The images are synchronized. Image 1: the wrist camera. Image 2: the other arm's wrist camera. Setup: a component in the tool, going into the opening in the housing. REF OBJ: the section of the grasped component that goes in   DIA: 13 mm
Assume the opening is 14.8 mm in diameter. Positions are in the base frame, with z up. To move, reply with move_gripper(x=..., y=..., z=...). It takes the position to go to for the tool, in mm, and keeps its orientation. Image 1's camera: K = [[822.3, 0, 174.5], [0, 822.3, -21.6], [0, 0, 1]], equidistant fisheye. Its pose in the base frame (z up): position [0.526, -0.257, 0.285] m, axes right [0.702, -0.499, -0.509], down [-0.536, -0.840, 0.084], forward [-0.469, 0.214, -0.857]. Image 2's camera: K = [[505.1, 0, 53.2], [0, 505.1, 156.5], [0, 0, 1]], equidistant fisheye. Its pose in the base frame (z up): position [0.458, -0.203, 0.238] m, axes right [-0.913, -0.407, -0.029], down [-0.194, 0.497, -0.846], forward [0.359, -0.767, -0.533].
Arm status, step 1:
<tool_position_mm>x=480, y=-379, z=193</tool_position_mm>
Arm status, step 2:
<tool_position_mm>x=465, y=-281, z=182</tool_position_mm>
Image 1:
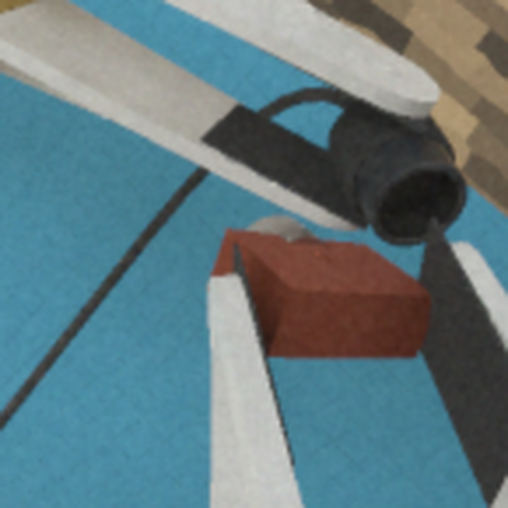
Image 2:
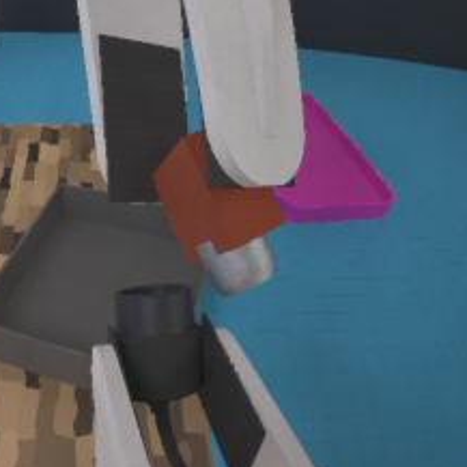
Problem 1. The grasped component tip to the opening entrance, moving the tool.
move_gripper(x=485, y=-290, z=165)
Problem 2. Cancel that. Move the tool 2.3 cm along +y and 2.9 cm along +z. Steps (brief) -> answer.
Now at x=465, y=-281, z=182
Move by x=0, y=23, z=29
x: 465 + 0 = 465
y: -281 + 23 = -258
z: 182 + 29 = 211
=> move_gripper(x=465, y=-258, z=211)
